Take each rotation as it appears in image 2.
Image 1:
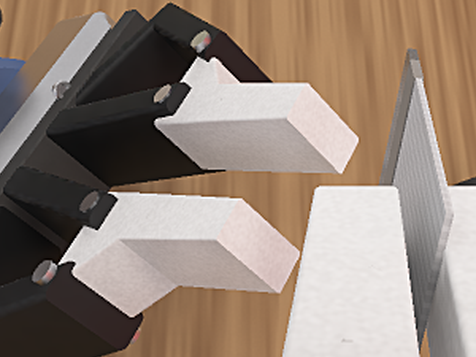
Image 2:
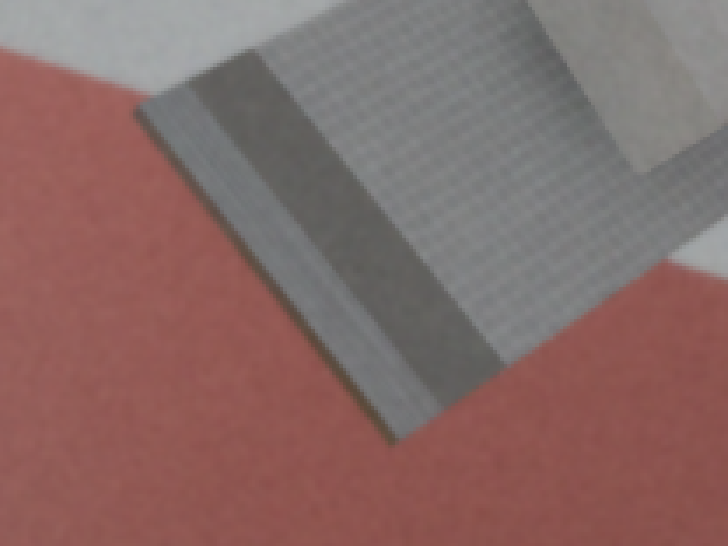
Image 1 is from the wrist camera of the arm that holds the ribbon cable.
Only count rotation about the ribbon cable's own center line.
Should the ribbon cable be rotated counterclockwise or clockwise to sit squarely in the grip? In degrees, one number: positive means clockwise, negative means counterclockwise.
10
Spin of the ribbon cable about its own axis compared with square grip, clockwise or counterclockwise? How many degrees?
10 deg counterclockwise
